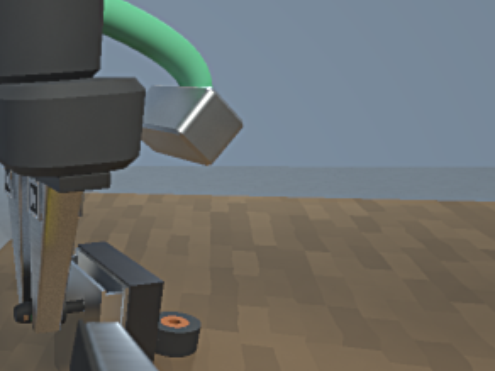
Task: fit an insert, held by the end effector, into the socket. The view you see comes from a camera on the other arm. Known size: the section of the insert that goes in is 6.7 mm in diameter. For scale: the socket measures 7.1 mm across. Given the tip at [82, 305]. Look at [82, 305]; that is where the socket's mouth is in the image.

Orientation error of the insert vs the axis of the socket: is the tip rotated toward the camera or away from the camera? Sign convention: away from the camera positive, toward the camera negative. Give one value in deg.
0

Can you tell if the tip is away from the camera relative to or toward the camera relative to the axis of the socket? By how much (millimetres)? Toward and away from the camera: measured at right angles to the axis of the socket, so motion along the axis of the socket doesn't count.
Can't tell exactly from this view: probably between 4 mm toward and 8 mm away. I'd look again from closer, or from another side.

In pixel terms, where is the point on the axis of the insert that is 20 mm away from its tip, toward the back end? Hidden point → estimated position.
[47, 310]

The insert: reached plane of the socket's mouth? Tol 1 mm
Yes

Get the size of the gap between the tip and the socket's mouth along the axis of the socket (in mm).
0

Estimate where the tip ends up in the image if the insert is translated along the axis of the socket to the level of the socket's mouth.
[82, 305]

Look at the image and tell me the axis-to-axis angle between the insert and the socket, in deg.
0
